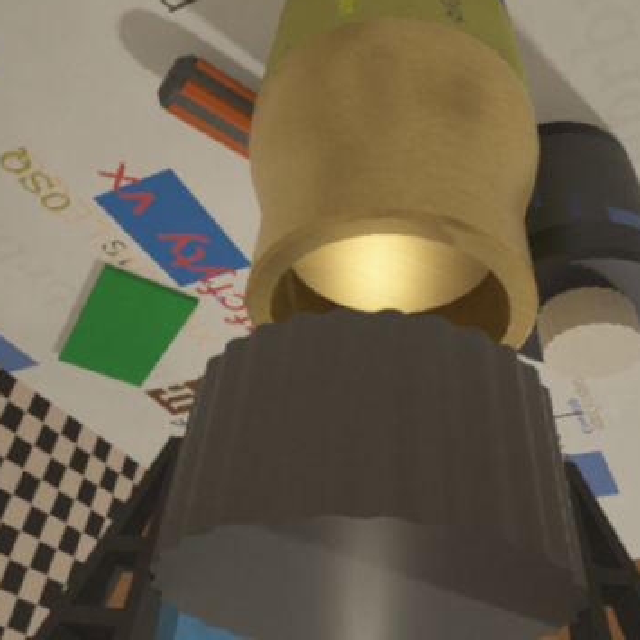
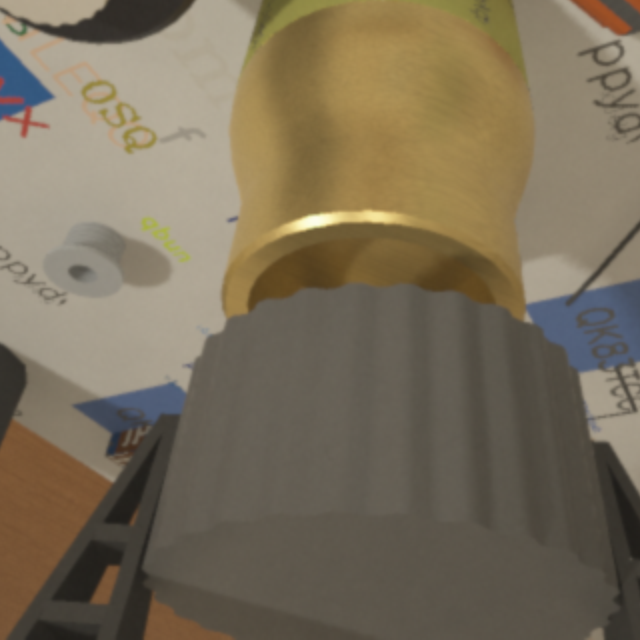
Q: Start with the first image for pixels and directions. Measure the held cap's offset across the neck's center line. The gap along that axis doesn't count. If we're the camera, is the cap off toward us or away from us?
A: away from us

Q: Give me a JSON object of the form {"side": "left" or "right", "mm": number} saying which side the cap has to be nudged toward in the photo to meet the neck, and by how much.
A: {"side": "right", "mm": 2.7}
